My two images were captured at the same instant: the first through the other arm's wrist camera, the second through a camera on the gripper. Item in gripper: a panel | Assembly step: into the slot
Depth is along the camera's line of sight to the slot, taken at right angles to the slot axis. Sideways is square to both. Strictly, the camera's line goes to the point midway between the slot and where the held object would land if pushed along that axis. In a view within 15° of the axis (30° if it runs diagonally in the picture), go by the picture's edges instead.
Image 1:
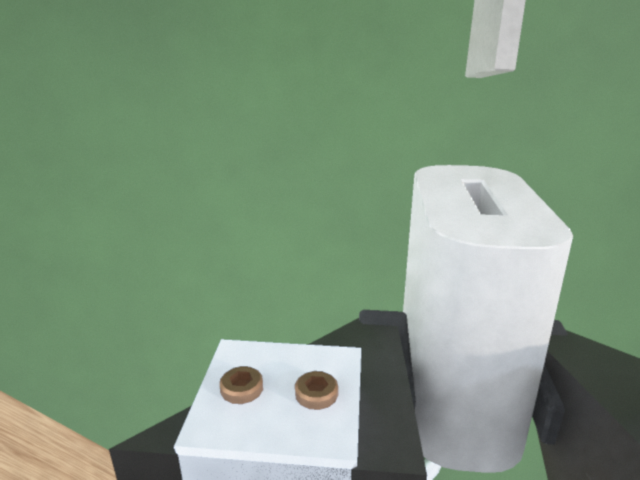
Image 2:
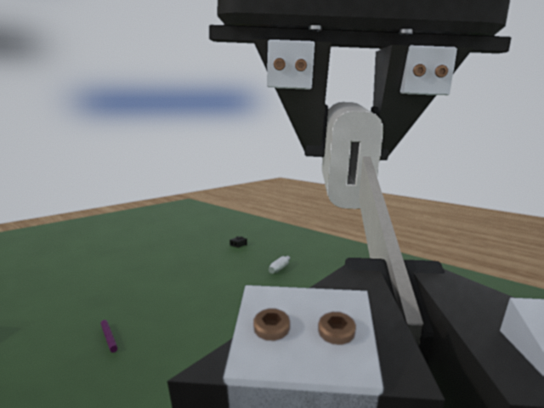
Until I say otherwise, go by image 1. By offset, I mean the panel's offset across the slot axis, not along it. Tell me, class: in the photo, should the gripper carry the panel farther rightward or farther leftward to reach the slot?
It should carry it farther rightward.
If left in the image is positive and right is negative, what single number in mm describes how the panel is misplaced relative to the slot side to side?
+1.6 mm
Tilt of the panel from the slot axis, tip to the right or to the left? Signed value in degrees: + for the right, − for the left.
0
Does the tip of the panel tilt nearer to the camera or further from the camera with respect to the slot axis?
Nearer
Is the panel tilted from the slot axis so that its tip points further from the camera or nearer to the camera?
Nearer
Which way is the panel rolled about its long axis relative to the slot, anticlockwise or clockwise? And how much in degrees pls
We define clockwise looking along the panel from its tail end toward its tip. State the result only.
Anticlockwise, 3°
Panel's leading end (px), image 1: (487, 74)
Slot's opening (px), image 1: (482, 195)
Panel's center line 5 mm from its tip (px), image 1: (492, 36)
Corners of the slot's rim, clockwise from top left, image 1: (463, 179), (481, 180), (505, 214), (482, 213)
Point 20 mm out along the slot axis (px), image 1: (501, 57)
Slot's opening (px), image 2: (353, 163)
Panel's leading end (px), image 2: (364, 178)
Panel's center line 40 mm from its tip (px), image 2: (380, 243)
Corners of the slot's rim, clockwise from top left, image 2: (351, 141), (359, 142), (355, 185), (347, 184)
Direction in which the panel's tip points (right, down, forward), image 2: [0.09, -0.46, 0.88]
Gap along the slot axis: 17.7 mm
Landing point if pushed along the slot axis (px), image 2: (357, 166)
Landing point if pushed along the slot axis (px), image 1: (471, 193)
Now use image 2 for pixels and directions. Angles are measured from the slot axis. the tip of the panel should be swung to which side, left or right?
left
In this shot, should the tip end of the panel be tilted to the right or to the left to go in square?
It should be tilted to the left.
